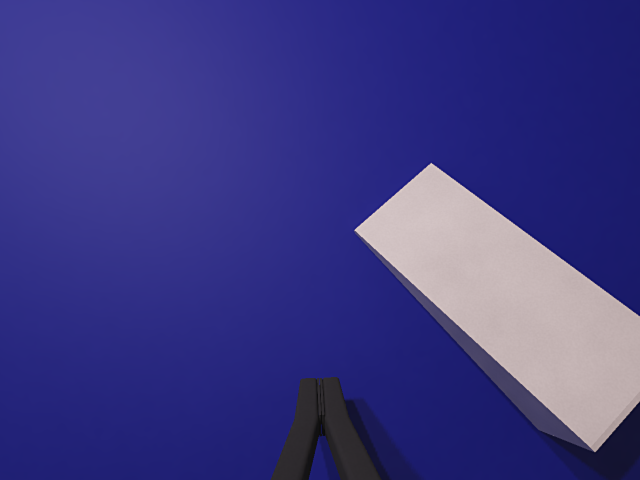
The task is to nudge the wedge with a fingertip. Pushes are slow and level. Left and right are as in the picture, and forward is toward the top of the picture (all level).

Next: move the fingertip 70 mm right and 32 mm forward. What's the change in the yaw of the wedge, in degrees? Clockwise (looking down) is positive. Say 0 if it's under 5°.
15
